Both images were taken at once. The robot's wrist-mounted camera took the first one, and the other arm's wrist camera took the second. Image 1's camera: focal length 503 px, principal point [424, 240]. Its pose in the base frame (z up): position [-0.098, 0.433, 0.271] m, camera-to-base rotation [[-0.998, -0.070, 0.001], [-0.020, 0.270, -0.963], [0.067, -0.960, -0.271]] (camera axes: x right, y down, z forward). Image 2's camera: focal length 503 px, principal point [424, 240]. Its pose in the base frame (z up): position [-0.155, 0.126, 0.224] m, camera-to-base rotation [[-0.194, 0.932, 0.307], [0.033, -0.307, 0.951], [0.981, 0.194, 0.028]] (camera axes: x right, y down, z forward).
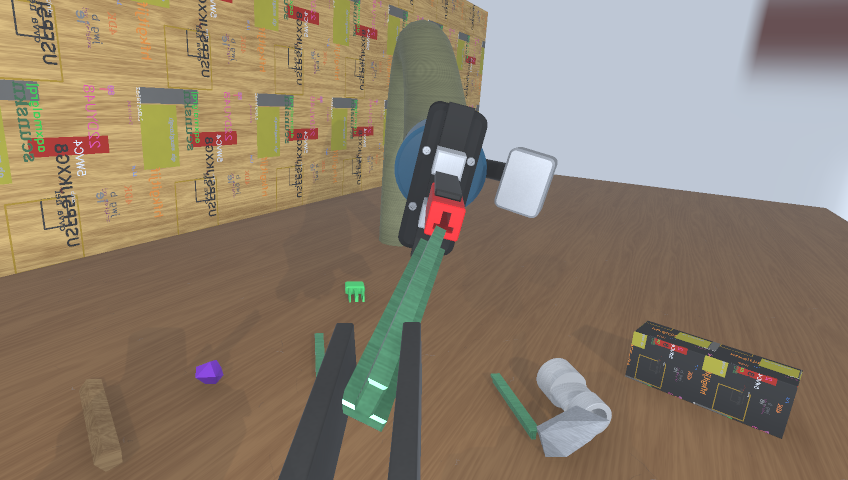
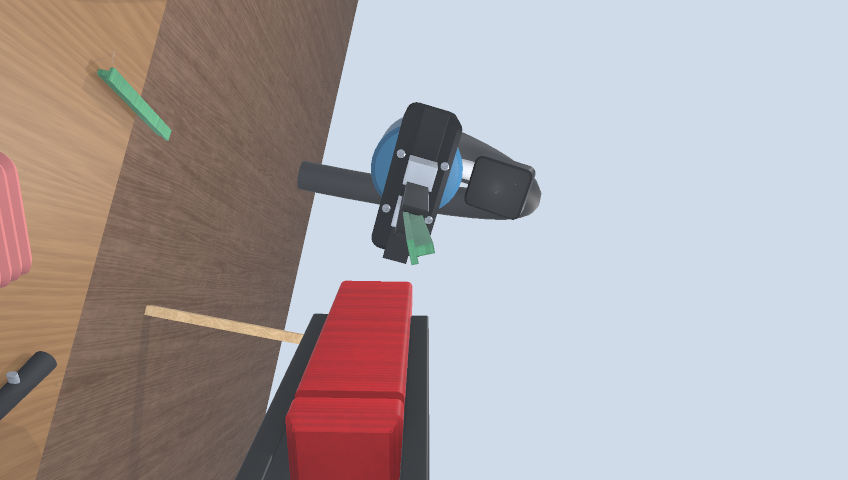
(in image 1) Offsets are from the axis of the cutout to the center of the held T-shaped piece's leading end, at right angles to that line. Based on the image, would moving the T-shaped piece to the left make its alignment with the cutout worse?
Yes
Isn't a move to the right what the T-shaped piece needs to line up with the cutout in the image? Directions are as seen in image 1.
Yes
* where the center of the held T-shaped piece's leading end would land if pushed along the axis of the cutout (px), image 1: [435, 198]
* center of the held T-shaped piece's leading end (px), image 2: [421, 250]
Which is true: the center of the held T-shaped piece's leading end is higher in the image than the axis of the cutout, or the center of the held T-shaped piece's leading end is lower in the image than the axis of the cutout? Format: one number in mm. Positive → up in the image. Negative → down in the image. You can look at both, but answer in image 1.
10.3
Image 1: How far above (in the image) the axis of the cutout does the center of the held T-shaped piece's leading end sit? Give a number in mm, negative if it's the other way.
10.3
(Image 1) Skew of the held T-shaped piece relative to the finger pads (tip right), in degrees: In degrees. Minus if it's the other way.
9
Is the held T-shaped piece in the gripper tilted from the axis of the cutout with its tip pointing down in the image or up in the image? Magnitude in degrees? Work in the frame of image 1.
up, 2°
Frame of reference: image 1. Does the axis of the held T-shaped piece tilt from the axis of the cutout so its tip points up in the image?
yes
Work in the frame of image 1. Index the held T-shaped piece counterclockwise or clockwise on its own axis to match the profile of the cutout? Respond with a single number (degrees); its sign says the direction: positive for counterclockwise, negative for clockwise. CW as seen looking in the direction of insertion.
11
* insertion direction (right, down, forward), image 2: [-0.01, 0.31, -0.95]
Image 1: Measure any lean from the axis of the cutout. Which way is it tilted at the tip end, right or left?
right
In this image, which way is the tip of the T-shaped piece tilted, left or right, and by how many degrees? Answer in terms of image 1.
Right, 8 degrees
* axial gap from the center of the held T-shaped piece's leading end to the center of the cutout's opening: 58.4 mm
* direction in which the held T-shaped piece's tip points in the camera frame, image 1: [0.16, -0.32, 0.93]
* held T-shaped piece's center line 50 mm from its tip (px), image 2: [415, 225]
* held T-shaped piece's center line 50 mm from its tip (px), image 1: [405, 312]
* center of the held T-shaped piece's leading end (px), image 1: [435, 238]
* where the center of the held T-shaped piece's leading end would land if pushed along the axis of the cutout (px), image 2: [418, 340]
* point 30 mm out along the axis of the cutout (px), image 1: [446, 243]
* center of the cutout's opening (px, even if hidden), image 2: [377, 312]
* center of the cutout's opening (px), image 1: [444, 221]
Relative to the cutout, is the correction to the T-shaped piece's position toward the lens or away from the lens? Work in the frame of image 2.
Toward the lens
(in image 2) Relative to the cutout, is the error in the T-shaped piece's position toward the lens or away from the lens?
Away from the lens
